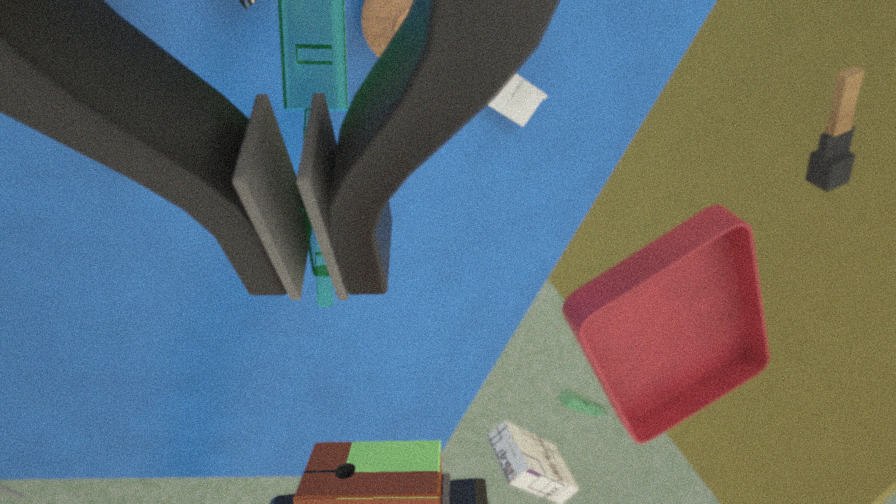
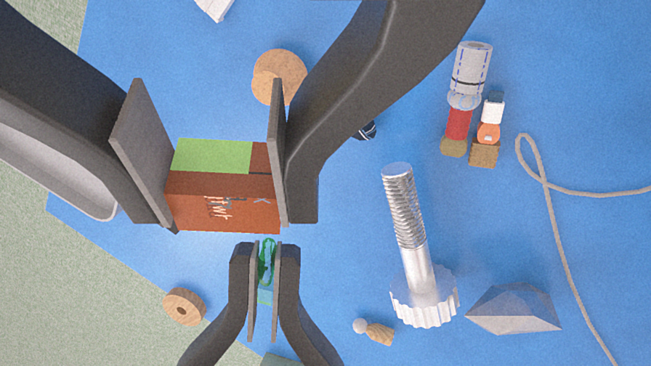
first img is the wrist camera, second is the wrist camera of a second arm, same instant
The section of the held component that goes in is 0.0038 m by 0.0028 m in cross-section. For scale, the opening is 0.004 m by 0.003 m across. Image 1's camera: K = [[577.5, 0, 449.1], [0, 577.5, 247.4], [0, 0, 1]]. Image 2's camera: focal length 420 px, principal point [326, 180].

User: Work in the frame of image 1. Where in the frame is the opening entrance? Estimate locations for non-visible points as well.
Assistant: [345, 470]
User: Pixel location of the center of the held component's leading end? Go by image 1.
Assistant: [325, 303]
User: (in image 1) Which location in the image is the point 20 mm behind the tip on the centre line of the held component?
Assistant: [320, 187]
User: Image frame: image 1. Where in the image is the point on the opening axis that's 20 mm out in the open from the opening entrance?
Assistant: [336, 367]
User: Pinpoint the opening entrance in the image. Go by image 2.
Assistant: [251, 210]
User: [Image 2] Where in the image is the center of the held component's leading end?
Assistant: [267, 242]
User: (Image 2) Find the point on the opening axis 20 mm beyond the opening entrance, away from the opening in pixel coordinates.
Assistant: [255, 246]
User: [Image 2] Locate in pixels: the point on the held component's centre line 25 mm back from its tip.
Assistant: [267, 269]
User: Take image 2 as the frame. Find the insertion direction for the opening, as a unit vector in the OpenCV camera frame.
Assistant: [0.09, -0.58, -0.81]
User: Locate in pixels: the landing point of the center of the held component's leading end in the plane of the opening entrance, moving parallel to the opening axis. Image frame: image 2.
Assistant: [263, 190]
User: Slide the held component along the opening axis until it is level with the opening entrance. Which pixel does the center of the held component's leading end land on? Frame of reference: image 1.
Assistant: [338, 449]
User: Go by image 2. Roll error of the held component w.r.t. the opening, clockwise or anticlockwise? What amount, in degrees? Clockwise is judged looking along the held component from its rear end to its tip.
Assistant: 12.0° anticlockwise
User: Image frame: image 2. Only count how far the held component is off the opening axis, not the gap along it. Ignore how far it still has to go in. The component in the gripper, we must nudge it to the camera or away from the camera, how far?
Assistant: To the camera, 5.7 mm.
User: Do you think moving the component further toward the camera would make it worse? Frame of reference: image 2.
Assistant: No
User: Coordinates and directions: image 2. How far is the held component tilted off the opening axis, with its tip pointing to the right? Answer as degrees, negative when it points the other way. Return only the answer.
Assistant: 0.7
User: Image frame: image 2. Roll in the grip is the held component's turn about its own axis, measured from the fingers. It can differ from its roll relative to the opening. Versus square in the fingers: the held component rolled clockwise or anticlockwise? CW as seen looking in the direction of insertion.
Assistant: anticlockwise
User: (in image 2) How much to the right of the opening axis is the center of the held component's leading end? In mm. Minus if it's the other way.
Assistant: 3.4
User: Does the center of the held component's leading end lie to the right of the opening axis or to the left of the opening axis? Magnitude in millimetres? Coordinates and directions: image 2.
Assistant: 3.4 mm right
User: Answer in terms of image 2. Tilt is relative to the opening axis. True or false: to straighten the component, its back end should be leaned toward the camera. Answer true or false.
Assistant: true
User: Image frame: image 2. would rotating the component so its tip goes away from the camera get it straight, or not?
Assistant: yes
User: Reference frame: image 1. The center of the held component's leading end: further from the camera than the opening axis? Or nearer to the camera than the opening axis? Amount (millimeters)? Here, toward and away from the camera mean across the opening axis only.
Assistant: 6.6 mm further
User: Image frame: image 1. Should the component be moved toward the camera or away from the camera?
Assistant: toward the camera
